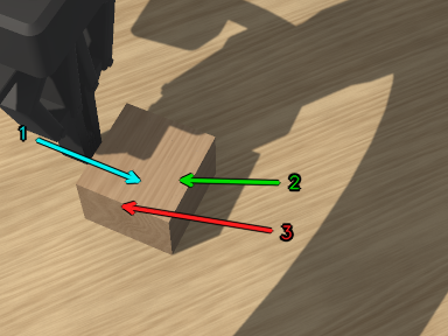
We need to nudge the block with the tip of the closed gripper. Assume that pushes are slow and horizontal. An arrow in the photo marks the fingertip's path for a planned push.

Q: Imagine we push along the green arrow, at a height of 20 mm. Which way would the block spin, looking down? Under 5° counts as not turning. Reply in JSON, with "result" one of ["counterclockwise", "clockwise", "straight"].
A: {"result": "straight"}
